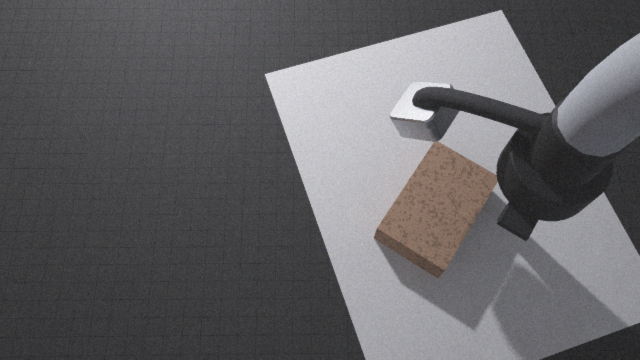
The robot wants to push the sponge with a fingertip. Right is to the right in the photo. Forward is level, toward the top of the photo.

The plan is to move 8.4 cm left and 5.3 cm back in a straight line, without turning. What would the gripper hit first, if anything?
The sponge
